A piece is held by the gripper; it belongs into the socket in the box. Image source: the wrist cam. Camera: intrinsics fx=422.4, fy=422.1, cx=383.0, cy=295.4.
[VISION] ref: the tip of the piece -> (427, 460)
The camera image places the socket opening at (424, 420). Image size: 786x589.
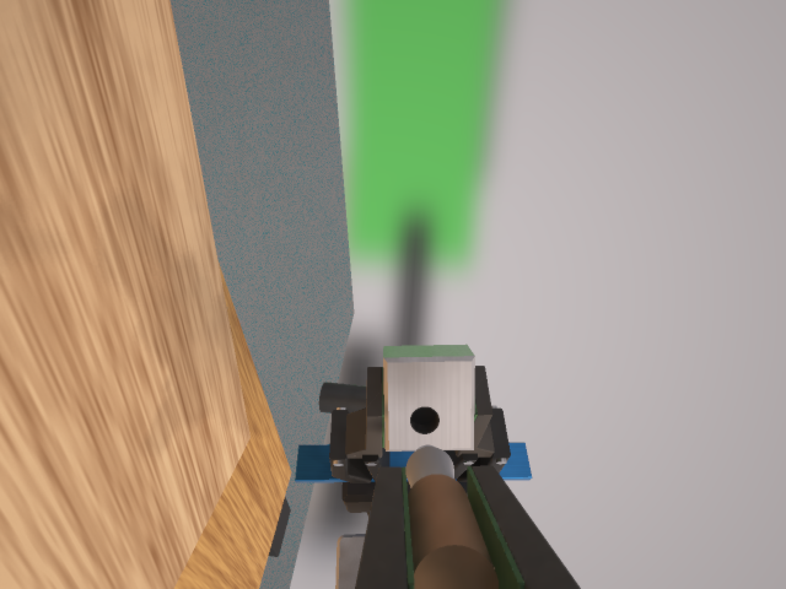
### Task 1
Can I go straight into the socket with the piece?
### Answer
Not yet. Swing the piece's rear end 9° to the far side, pivoting on its tip. Move the piece 0.14 cm right and 0.06 cm to the far side. Then guide it straight in.

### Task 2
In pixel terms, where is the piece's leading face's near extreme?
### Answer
(424, 445)

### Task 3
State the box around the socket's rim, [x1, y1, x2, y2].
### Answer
[410, 406, 439, 434]

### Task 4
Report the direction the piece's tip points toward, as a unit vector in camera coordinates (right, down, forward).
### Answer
[0.02, 0.00, 1.00]

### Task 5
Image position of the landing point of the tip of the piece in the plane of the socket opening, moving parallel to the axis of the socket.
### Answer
(420, 419)
